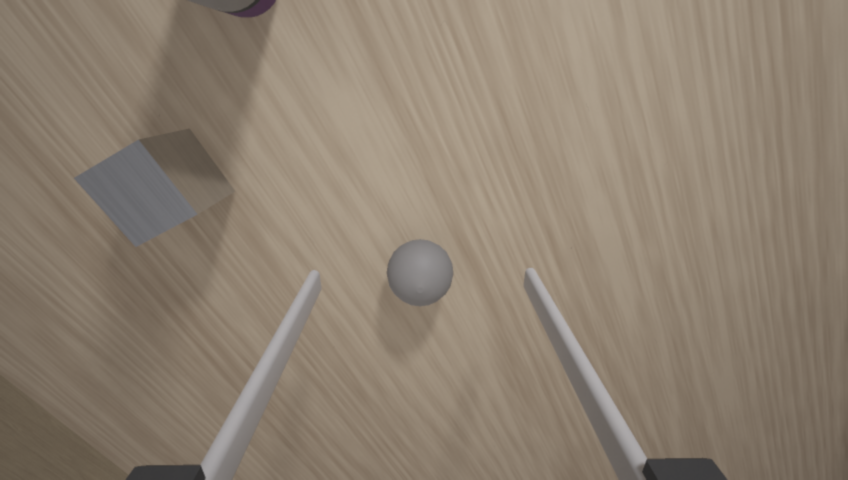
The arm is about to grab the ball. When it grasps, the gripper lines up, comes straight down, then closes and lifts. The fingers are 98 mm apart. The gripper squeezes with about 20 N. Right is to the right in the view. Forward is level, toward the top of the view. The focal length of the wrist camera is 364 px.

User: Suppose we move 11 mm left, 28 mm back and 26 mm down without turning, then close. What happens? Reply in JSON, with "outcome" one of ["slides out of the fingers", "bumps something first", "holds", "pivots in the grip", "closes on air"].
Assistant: {"outcome": "slides out of the fingers"}
